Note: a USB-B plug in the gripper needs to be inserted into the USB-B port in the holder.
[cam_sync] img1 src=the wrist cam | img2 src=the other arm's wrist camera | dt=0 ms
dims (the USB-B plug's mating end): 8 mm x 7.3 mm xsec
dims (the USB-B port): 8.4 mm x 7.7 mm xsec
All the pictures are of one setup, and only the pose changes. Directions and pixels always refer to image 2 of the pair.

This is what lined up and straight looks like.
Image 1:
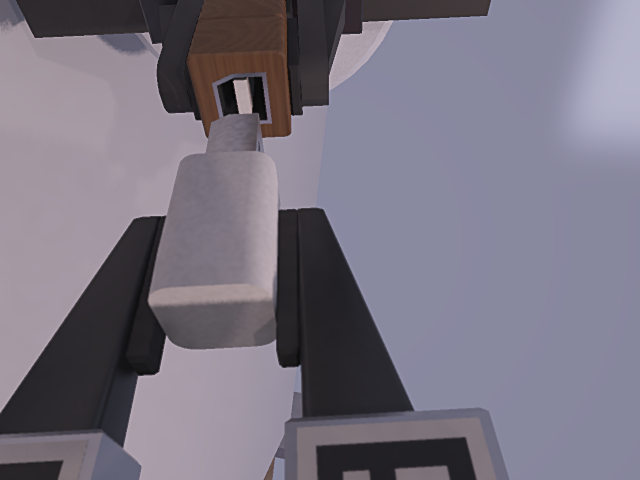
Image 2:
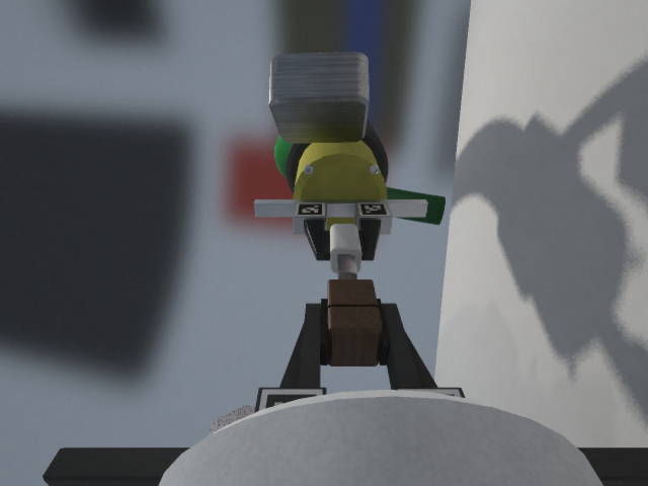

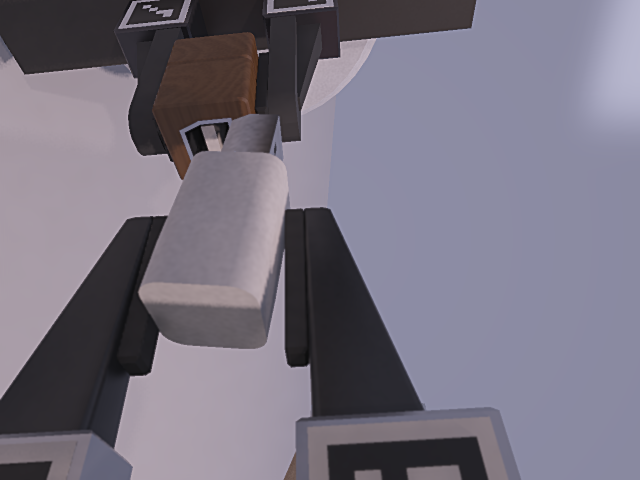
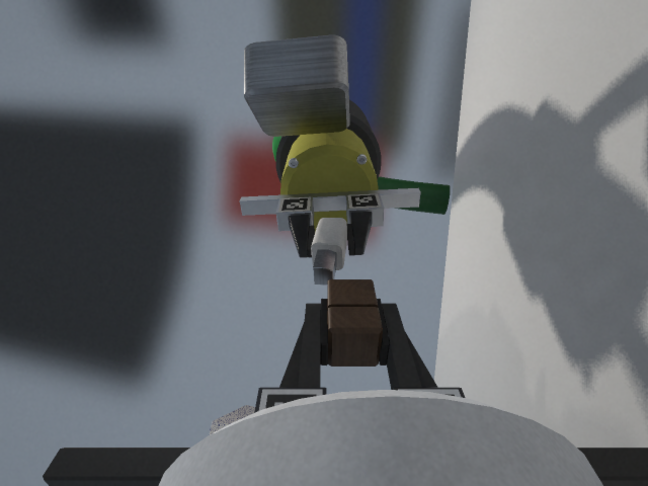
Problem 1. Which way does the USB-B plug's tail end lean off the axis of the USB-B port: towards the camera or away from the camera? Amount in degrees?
Towards, 1°
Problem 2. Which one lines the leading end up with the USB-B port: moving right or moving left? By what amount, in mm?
Right, 9.0 mm
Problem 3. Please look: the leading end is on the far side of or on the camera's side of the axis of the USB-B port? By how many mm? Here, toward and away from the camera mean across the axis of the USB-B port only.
Camera's side, 5.4 mm
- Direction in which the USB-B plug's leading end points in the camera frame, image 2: [-0.13, 0.54, -0.83]

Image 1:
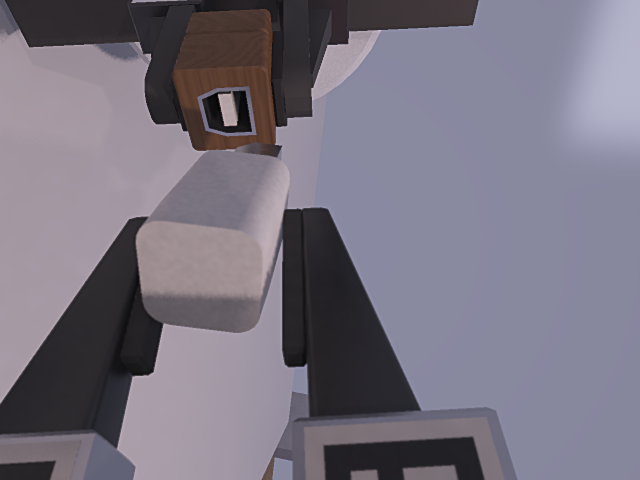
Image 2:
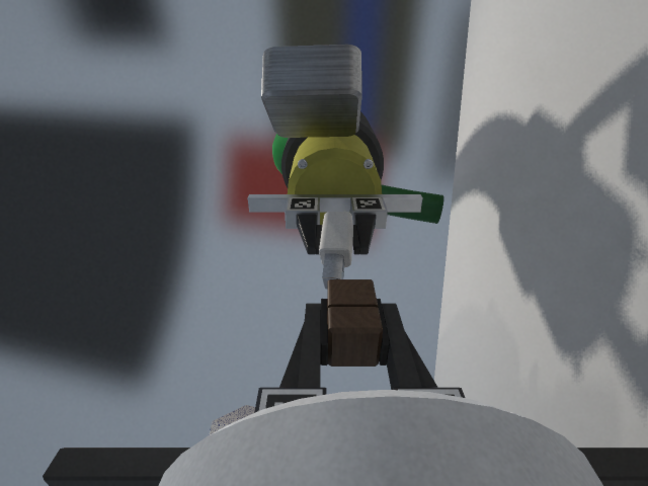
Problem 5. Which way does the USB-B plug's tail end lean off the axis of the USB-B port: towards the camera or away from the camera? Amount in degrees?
Towards, 19°
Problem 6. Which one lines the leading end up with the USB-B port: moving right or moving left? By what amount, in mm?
Right, 5.9 mm
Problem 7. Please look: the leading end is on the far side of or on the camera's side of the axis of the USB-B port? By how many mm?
Far side, 2.6 mm
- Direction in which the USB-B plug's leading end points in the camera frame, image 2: [-0.10, 0.77, -0.62]

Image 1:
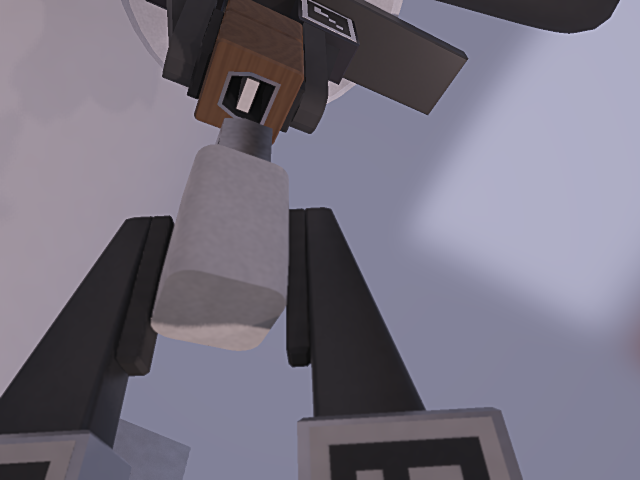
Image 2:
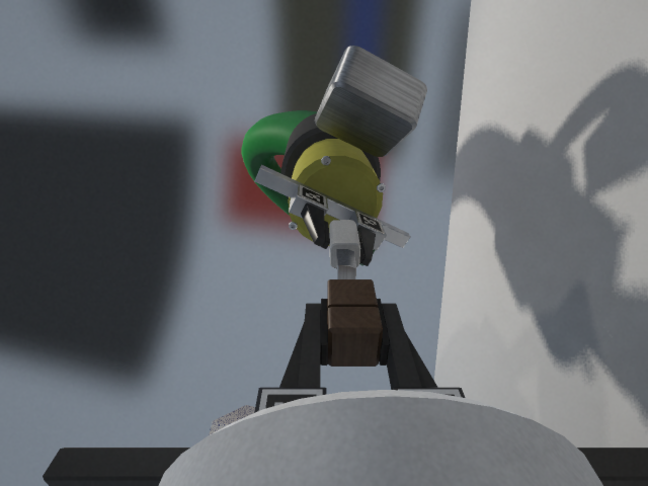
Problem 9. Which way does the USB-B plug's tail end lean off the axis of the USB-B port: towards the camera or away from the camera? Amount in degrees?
0°
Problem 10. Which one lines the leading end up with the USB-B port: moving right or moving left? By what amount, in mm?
Right, 0.1 mm
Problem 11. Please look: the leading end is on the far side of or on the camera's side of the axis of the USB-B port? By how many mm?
Camera's side, 0.2 mm
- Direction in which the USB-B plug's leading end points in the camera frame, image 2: [0.00, 0.52, -0.85]

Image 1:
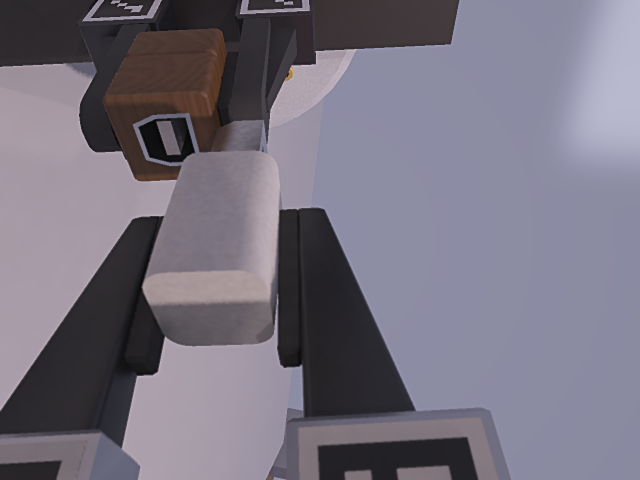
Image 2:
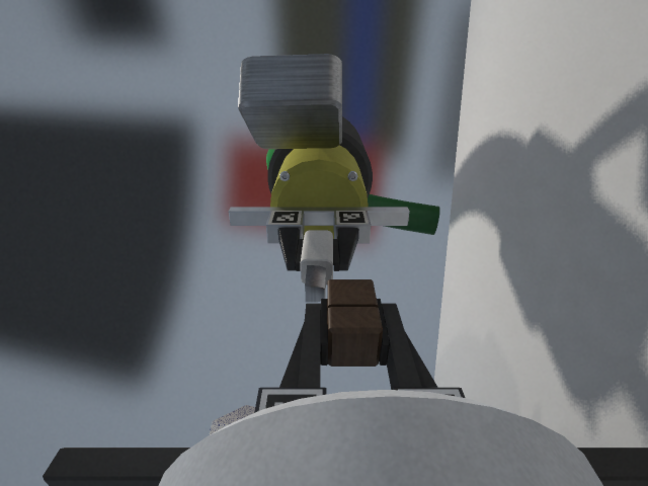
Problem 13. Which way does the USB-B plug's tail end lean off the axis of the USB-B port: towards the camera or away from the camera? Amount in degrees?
Towards, 3°
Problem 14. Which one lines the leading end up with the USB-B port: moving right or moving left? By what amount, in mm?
Right, 12.2 mm
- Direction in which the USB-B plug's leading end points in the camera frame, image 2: [-0.03, 0.57, -0.82]
